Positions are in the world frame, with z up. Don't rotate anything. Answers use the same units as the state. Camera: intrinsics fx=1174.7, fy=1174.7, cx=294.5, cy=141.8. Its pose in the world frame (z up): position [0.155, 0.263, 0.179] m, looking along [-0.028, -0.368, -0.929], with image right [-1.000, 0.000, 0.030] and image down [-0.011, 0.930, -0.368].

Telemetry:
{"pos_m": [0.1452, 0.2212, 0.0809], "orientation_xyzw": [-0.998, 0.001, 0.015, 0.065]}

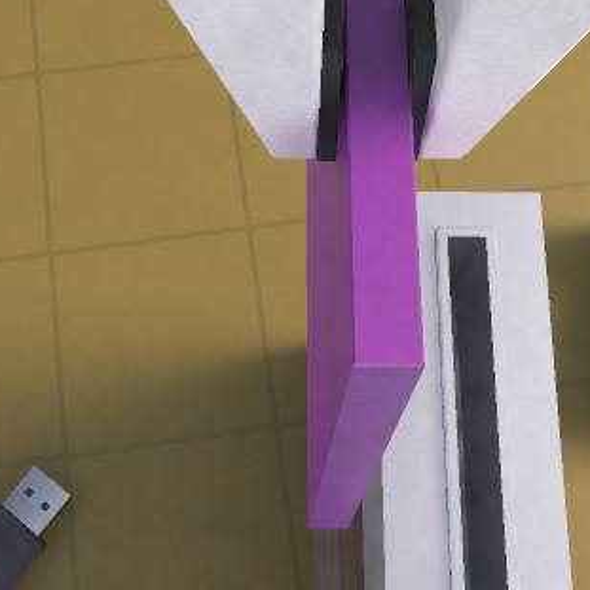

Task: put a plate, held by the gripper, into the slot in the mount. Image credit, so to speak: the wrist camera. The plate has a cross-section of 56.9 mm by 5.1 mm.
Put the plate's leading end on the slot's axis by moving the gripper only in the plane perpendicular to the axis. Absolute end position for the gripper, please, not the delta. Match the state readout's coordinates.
[0.1228, 0.2350, 0.0809]
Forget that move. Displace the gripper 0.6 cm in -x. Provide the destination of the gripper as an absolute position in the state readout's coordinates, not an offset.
[0.1392, 0.2212, 0.0809]
